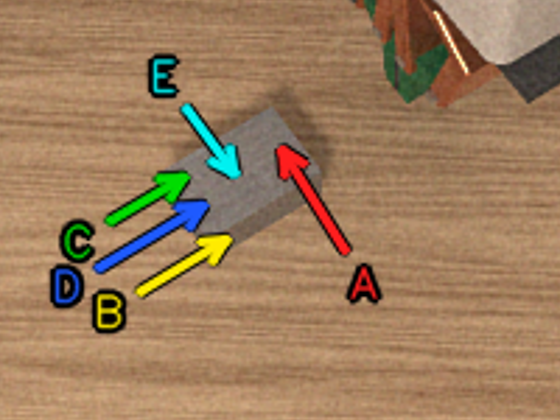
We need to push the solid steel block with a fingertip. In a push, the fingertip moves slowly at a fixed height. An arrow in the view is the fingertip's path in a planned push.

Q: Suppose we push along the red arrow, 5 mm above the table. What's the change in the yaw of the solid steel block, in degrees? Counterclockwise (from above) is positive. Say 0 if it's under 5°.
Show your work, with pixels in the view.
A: The push goes from (345, 250) to (282, 150).
In the view, it goes mostly up.
The center of mass is at (242, 182).
The push's line passes right of the center of mass.
Pushing up, right of the center of mass, turns it counterclockwise.
Answer: 47
